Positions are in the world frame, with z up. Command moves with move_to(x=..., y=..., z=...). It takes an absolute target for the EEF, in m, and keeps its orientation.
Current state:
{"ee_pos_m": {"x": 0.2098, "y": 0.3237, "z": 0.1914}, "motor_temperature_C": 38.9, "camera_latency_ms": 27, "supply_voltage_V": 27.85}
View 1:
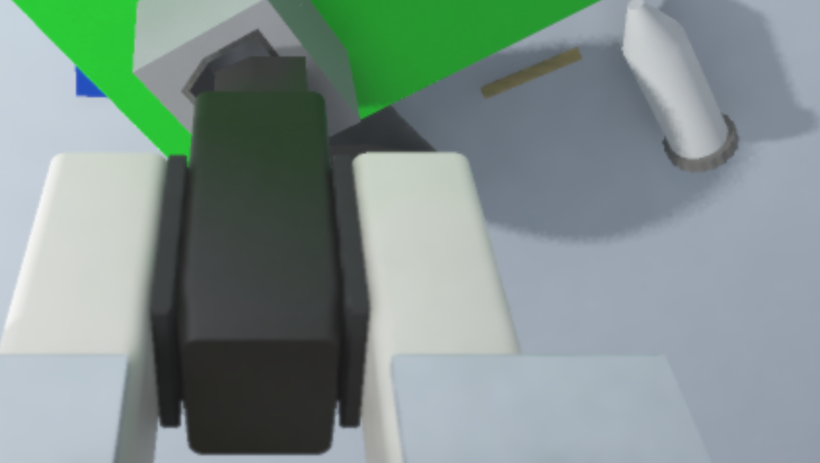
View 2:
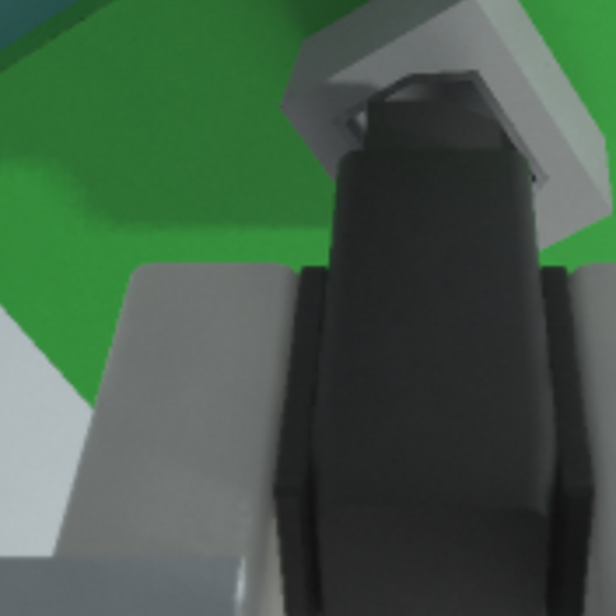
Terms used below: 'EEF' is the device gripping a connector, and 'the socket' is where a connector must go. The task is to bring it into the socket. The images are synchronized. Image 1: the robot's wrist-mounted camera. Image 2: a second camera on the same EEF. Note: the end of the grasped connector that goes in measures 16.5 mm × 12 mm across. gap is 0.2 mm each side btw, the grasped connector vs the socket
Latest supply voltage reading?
27.85 V
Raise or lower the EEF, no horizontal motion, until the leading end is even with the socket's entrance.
move_to(x=0.2098, y=0.3237, z=0.1891)
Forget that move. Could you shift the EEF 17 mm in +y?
move_to(x=0.2098, y=0.3407, z=0.1914)
